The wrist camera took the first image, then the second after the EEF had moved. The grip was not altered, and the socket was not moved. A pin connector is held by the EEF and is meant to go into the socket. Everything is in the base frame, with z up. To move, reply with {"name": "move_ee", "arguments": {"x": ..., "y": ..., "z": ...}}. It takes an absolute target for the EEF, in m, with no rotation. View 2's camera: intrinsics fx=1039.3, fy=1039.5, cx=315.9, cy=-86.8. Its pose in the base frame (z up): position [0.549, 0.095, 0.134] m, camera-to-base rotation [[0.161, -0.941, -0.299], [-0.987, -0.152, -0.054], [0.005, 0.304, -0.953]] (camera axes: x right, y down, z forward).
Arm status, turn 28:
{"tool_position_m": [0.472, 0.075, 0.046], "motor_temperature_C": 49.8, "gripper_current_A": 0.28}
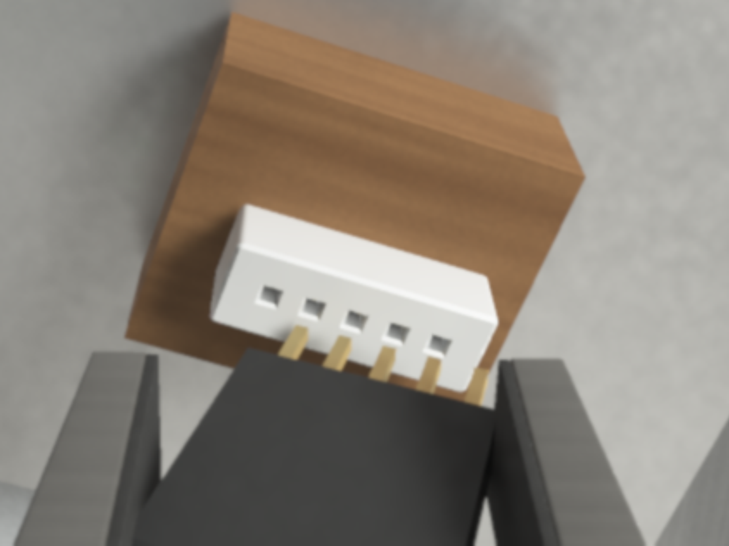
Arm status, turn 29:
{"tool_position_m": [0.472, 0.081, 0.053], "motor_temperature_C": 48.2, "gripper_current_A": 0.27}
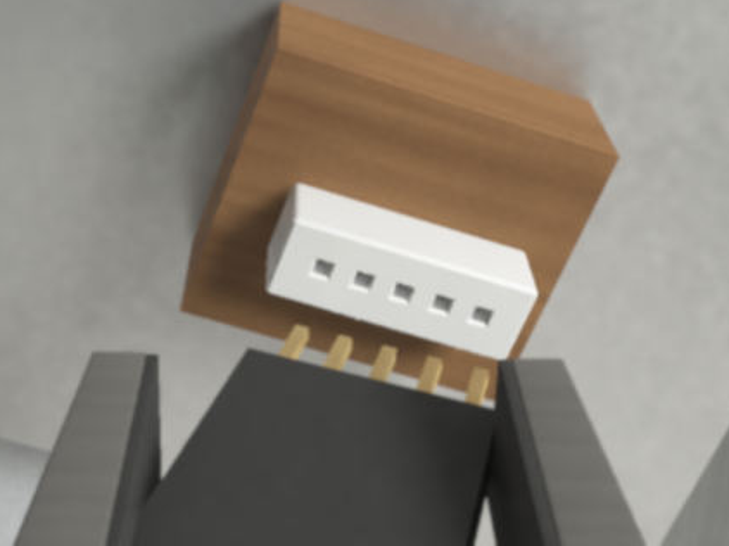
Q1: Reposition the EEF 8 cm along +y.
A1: {"name": "move_ee", "arguments": {"x": 0.472, "y": 0.161, "z": 0.053}}
